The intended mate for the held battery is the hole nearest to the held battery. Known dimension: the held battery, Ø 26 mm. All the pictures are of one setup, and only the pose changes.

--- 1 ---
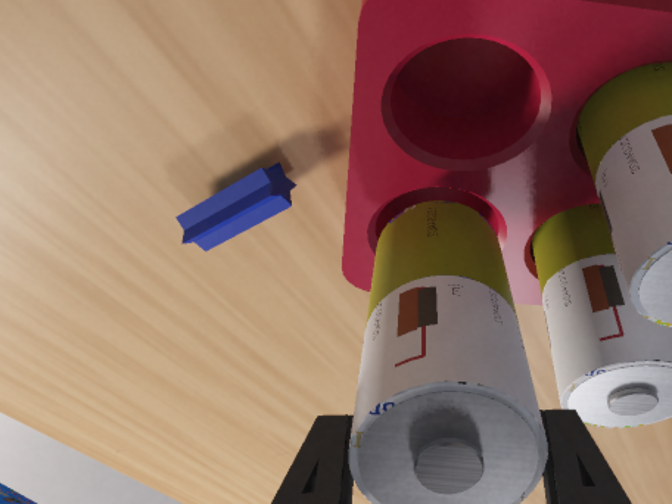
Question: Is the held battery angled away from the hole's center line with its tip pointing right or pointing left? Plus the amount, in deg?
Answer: left, 1°
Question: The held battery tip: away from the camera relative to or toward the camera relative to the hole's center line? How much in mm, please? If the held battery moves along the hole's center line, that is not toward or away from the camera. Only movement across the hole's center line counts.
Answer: toward, 3 mm
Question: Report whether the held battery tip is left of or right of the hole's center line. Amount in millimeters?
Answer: 0 mm
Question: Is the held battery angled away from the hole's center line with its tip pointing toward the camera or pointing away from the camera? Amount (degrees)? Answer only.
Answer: away, 19°

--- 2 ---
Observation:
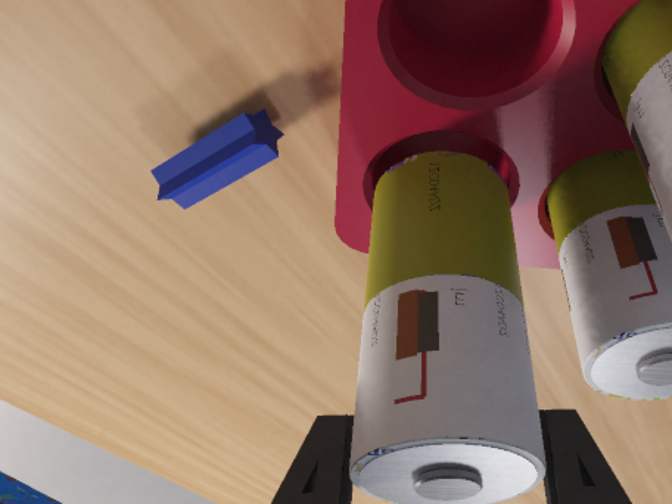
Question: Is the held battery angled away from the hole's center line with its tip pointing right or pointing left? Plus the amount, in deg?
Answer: 0°
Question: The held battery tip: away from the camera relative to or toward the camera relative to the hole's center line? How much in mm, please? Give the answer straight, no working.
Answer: 0 mm
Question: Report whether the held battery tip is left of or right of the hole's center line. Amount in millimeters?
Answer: 0 mm
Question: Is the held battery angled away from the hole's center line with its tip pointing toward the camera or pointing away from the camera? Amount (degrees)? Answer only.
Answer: 0°

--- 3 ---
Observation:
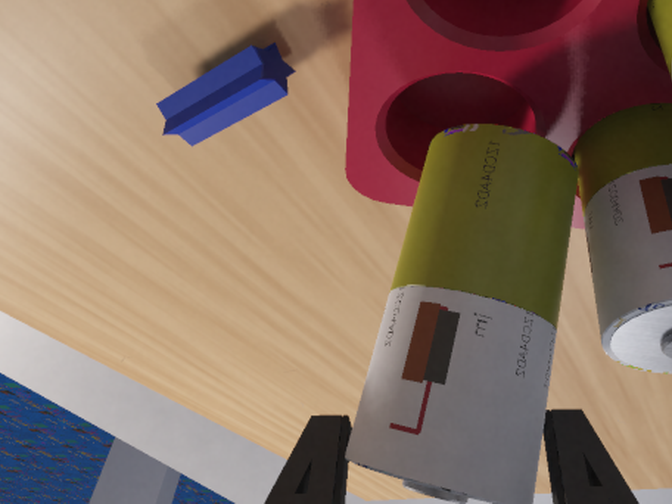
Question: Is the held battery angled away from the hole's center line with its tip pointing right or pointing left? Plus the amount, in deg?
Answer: right, 11°
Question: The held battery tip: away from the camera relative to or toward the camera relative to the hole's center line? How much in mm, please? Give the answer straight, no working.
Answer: toward, 1 mm
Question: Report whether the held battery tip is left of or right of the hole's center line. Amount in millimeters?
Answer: right, 8 mm
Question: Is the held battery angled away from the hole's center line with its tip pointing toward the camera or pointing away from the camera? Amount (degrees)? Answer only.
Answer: toward, 15°

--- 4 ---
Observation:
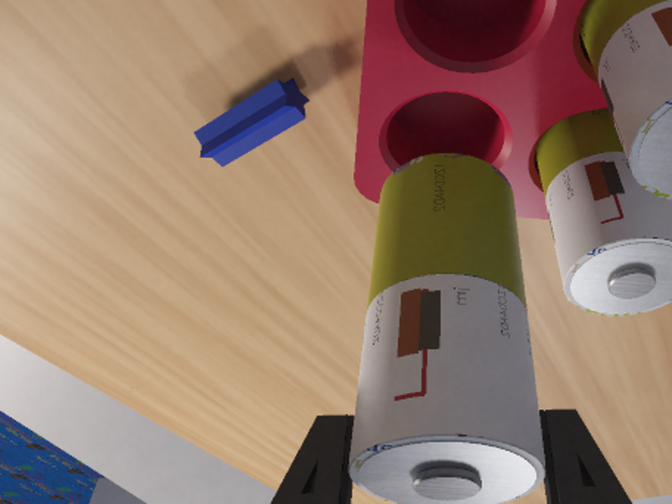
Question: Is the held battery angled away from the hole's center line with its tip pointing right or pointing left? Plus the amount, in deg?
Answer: right, 2°
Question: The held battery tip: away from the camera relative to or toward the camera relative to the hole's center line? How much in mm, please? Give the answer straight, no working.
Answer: toward, 6 mm
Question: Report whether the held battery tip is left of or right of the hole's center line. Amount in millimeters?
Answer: 0 mm
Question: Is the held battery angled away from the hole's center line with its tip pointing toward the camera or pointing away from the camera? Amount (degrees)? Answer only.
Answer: away, 1°

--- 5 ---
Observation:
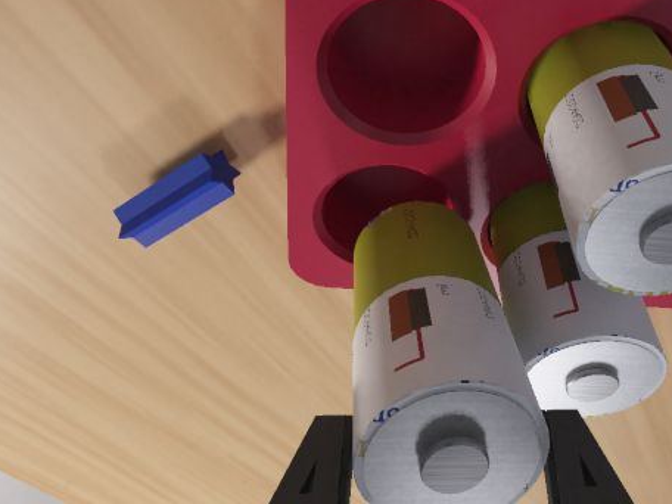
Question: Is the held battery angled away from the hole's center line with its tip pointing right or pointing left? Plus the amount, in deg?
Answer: left, 5°
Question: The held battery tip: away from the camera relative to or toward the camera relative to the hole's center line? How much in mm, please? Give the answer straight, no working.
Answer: away, 5 mm
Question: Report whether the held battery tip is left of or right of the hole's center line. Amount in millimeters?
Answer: right, 6 mm
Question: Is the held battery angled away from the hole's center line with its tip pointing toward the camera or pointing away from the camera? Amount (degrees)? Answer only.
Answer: away, 16°

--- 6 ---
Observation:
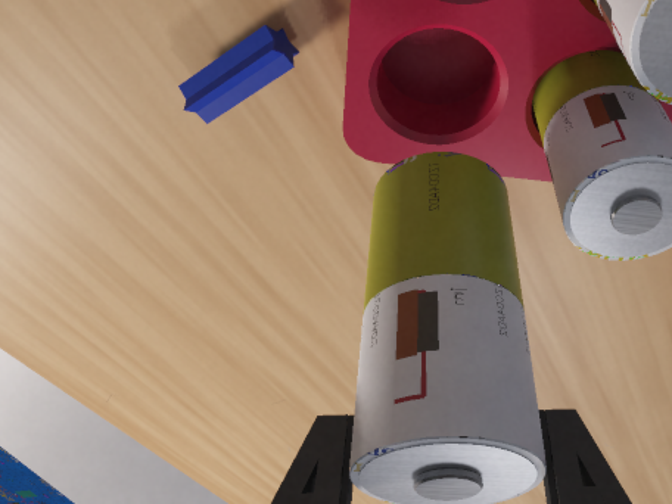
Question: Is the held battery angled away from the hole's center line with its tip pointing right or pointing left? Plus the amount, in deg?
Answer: 0°
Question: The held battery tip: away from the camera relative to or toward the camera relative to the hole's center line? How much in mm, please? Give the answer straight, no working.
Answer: away, 9 mm
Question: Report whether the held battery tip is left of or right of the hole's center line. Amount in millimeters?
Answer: 0 mm
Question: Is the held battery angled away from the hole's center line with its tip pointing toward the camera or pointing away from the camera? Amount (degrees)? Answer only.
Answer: toward, 5°

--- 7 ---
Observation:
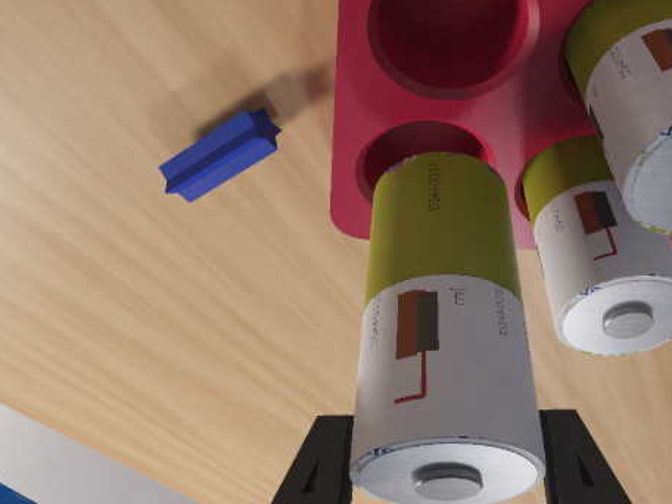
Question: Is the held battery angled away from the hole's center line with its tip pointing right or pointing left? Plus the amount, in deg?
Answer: right, 2°
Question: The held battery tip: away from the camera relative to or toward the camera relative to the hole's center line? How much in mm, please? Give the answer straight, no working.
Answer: toward, 6 mm
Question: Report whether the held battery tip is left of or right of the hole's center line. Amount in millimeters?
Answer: right, 3 mm
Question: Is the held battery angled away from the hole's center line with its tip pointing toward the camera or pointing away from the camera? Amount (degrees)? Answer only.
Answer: toward, 2°
